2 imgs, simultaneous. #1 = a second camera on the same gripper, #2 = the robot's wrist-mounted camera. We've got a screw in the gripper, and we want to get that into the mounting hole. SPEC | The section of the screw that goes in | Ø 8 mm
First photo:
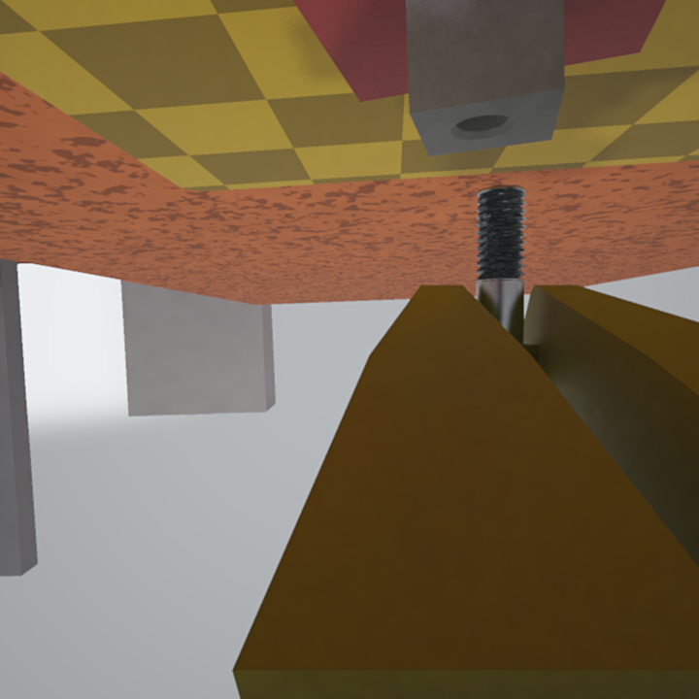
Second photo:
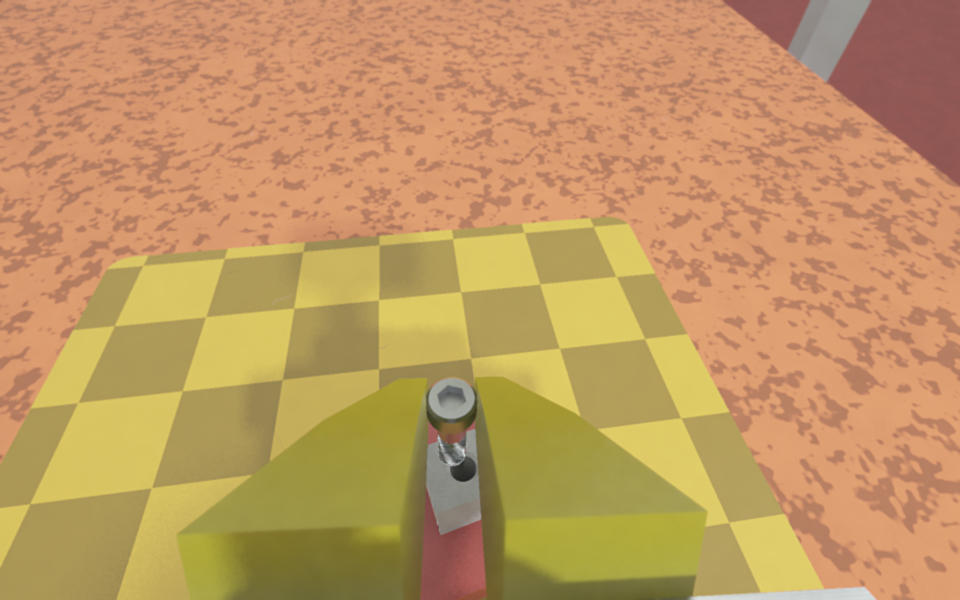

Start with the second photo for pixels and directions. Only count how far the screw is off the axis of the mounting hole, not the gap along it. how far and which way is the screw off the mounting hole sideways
2.9 mm left
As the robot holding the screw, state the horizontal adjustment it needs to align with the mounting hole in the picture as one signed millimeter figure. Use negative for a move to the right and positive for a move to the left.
-2.9 mm
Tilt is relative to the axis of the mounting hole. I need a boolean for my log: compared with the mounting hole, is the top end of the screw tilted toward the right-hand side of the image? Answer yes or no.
yes
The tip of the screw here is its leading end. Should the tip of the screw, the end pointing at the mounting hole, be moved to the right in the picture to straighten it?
Yes
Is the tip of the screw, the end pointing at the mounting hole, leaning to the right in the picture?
No
